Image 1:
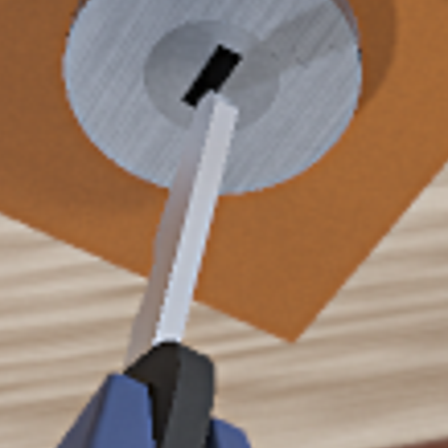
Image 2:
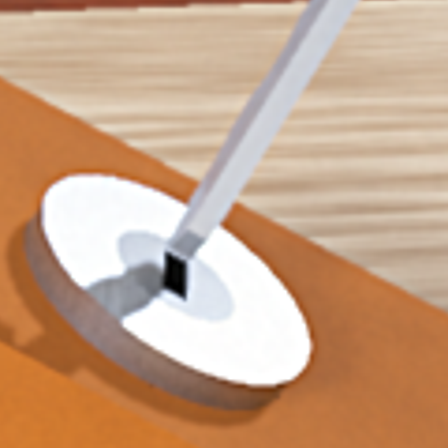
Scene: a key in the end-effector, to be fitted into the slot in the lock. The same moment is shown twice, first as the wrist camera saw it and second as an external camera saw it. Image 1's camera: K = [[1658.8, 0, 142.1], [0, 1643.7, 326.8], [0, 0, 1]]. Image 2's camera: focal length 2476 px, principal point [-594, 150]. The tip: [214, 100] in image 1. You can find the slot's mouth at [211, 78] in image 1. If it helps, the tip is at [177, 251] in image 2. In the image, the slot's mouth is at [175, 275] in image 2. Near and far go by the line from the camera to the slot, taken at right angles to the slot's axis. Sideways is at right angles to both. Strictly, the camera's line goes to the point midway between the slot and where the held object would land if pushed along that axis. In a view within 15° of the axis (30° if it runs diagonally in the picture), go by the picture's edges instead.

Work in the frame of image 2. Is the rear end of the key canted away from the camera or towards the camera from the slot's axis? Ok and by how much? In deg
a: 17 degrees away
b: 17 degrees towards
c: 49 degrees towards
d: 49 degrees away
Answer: a
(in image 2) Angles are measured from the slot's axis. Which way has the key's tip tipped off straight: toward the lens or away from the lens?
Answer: Toward the lens, by 17°.
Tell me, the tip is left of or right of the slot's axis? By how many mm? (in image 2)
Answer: 1.2 mm left
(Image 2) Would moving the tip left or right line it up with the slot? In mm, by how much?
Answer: 1.2 mm right
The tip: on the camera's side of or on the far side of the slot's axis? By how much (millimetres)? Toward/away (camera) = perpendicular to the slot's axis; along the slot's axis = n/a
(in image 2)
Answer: 0.6 mm to the far side
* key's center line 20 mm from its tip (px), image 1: [172, 263]
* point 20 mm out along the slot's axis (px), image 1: [200, 202]
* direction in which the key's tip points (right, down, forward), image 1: [0.22, -0.83, 0.51]
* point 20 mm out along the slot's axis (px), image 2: [289, 122]
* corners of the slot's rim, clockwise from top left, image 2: [164, 249], [188, 262], [186, 302], [162, 289]
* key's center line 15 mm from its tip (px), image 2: [258, 121]
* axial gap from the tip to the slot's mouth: 2.0 mm
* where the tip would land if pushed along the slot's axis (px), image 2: [166, 266]
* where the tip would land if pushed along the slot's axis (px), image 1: [215, 89]
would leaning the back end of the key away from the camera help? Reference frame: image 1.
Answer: no
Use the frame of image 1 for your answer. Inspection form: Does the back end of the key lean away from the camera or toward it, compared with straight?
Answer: The back end leans 16° away from the camera.
